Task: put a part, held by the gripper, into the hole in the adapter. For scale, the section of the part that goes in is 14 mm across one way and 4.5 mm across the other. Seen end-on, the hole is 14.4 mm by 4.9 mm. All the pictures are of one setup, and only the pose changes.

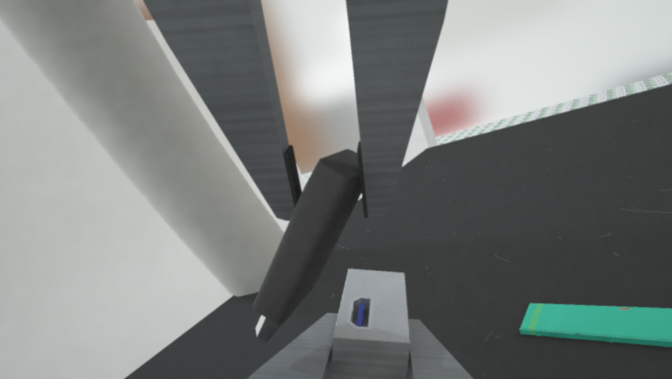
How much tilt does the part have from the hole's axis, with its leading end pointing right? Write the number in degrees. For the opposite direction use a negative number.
-21
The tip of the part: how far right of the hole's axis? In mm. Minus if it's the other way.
-23
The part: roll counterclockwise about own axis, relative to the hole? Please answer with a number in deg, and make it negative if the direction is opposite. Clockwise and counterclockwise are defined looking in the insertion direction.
-14
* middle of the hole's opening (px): (360, 311)
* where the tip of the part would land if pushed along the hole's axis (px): (273, 325)
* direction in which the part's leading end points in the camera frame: [-0.44, 0.82, 0.37]
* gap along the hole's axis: 1 mm

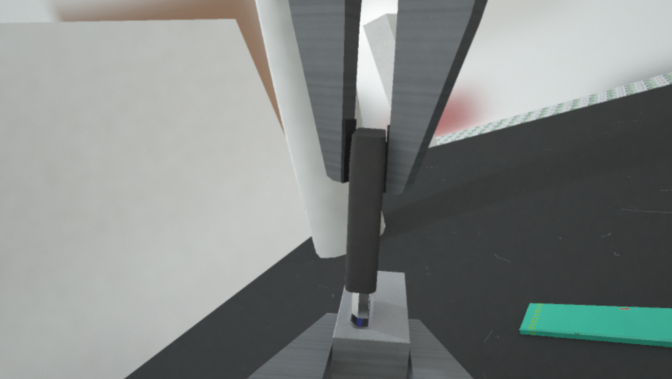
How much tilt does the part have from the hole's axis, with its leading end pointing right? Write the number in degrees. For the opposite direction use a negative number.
0
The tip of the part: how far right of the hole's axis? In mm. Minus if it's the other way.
0
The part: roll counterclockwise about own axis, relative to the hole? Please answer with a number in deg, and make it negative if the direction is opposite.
0
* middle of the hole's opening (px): (360, 311)
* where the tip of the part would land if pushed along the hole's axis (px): (360, 311)
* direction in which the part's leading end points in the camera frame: [-0.06, 0.95, 0.31]
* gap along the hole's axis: 2 mm

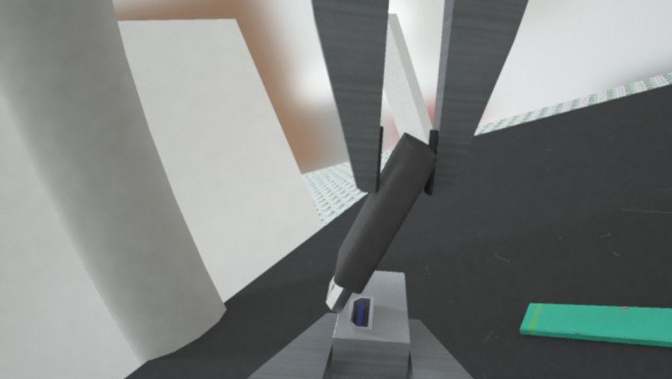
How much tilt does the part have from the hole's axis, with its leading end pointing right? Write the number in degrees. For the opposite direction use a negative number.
-24
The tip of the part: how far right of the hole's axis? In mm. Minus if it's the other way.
-7
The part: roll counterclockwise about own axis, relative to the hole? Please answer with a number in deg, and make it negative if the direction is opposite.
3
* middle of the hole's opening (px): (360, 311)
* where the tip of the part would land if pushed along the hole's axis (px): (334, 309)
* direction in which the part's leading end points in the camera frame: [-0.46, 0.83, 0.32]
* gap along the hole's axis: 4 mm

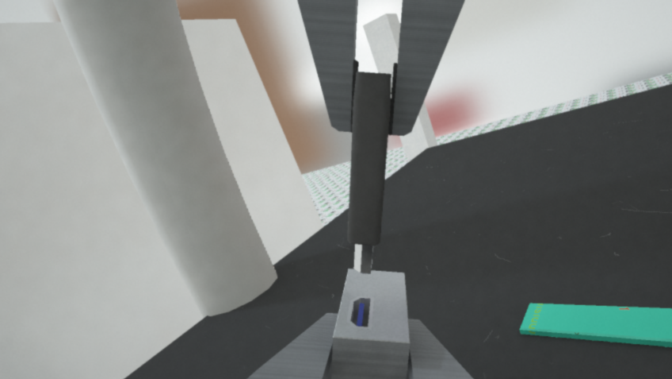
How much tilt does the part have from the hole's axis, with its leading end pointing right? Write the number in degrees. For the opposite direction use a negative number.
0
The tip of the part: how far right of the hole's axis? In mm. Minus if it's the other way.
0
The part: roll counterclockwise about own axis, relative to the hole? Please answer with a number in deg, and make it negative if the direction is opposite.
0
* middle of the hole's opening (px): (360, 311)
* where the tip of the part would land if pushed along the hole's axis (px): (360, 311)
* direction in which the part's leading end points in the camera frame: [-0.07, 0.95, 0.32]
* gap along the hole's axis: 15 mm

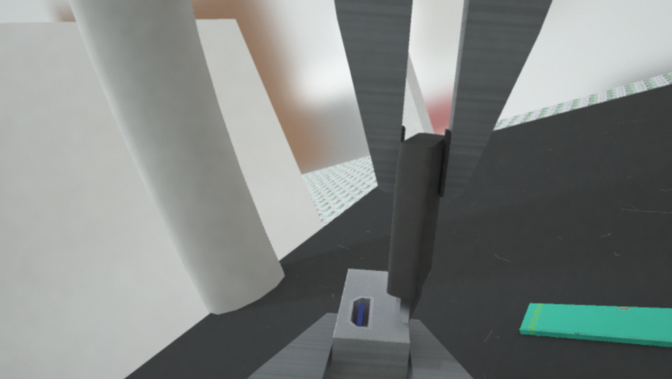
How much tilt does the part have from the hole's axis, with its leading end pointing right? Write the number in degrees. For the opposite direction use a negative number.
0
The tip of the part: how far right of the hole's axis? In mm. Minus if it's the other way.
13
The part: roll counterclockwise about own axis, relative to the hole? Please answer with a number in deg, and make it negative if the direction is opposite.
-18
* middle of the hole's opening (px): (360, 311)
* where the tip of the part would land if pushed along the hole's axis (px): (406, 313)
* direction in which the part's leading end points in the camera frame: [-0.06, 0.93, 0.36]
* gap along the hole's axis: 2 mm

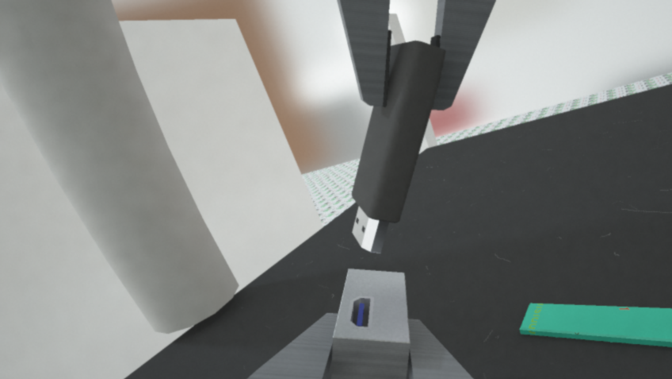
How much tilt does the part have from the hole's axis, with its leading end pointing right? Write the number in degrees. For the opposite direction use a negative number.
-11
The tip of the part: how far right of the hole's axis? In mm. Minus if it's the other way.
0
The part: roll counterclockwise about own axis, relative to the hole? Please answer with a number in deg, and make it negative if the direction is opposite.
19
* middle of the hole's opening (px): (360, 311)
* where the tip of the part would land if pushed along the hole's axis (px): (359, 316)
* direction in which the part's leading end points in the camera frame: [-0.26, 0.93, 0.26]
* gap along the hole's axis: 22 mm
